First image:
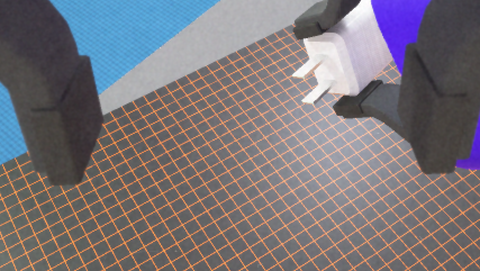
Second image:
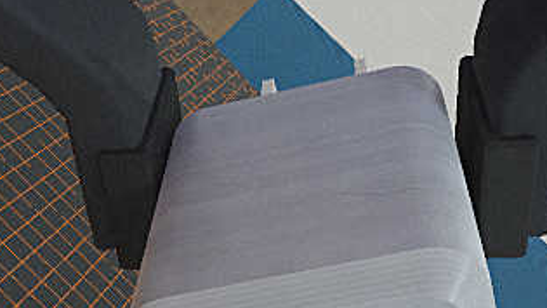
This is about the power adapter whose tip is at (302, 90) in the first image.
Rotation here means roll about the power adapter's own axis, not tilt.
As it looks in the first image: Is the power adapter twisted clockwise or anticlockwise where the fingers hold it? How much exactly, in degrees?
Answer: clockwise, 11.5°

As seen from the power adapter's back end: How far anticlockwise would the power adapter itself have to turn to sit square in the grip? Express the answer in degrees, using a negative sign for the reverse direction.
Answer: -11.5
